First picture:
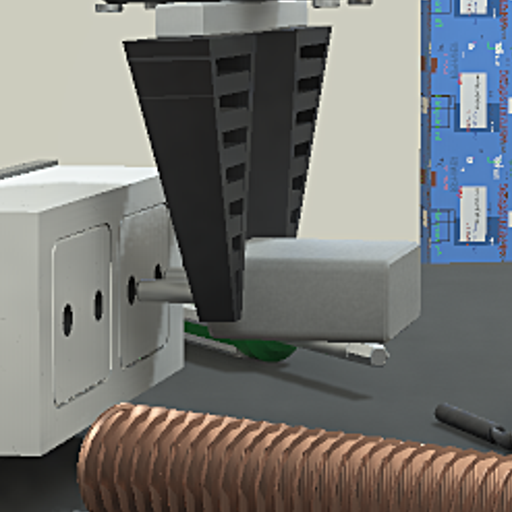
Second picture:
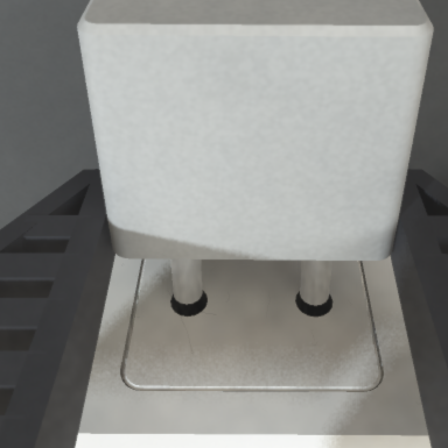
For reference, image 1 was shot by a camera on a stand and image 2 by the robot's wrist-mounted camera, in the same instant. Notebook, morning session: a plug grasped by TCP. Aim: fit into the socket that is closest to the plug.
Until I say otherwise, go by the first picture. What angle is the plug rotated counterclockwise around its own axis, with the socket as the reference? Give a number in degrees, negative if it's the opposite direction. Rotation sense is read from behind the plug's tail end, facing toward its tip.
0
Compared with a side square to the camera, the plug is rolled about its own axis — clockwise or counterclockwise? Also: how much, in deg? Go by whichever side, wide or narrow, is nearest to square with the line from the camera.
Counterclockwise, 7 degrees
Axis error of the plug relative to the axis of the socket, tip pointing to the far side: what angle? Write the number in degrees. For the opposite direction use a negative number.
1
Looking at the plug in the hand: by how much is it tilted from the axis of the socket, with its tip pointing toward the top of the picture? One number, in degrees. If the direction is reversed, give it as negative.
0
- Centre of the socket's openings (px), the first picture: (144,284)
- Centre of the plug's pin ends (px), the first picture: (152,284)
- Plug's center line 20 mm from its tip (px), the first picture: (254,287)
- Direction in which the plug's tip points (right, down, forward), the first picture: [-0.98, -0.01, 0.21]
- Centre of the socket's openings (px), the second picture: (251,301)
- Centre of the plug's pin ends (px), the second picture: (251,294)
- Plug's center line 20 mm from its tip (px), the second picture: (252,195)
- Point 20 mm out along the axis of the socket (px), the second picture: (251,203)
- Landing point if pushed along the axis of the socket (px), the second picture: (251,301)
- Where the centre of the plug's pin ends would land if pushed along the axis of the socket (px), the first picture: (145,284)
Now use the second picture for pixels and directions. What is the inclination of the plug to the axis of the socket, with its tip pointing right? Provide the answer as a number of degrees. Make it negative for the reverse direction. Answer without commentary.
-1
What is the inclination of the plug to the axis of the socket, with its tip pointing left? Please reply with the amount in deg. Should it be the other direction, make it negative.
1
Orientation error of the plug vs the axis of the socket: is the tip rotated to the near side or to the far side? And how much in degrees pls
0 degrees
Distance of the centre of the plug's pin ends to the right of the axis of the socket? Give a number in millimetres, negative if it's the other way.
-0.1
